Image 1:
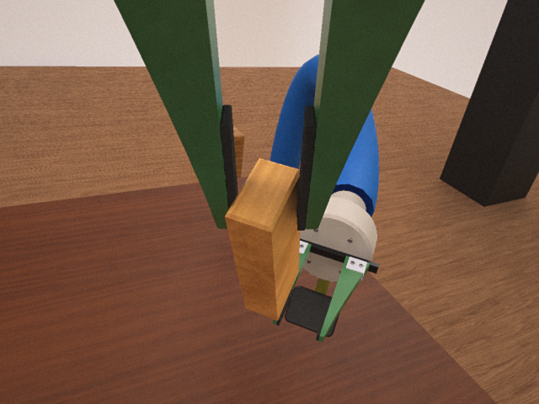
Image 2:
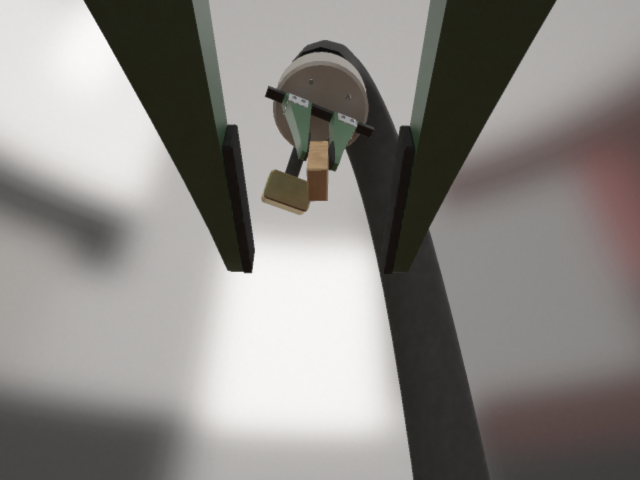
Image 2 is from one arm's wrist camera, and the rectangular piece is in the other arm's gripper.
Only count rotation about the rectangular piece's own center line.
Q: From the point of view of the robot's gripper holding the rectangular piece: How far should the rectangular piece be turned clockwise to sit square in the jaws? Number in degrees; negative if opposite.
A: -23
